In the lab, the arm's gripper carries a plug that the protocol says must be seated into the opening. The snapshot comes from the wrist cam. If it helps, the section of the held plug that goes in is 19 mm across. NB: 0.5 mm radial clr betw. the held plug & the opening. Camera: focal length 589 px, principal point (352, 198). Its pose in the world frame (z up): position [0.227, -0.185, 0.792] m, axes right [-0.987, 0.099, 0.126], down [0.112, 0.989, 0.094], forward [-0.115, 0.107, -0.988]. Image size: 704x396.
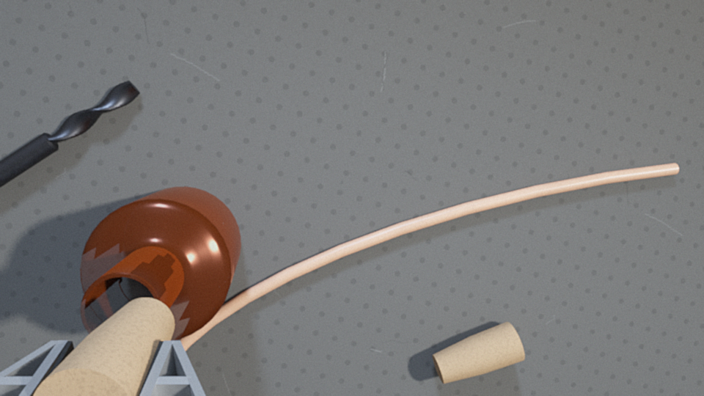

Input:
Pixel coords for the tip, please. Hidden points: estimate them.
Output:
(146, 323)

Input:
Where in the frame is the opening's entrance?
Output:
(120, 311)

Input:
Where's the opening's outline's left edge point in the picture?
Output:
(84, 312)

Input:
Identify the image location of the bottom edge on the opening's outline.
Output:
(122, 344)

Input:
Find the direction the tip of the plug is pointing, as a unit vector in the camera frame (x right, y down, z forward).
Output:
[-0.03, -0.23, 0.97]

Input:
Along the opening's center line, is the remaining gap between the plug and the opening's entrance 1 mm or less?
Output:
no

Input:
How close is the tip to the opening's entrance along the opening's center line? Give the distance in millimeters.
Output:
13.8 mm

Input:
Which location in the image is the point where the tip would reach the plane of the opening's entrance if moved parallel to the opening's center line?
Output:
(157, 308)

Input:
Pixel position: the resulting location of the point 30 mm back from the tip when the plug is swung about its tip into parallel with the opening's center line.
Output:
(116, 365)

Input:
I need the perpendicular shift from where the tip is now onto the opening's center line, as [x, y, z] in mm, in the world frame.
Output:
[10.1, -0.7, 0.0]

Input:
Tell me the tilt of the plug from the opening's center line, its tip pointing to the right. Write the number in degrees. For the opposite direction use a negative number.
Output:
+5

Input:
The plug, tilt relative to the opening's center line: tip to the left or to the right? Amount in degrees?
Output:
right, 5 deg

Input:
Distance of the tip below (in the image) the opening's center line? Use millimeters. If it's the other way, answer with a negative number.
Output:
-0.3

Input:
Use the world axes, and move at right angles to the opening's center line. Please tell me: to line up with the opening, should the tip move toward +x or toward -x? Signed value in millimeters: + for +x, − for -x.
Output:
+10.1

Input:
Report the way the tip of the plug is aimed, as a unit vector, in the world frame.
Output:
[-0.11, -0.13, -0.99]

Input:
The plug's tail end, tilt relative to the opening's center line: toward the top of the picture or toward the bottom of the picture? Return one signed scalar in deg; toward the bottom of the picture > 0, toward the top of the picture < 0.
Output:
+8
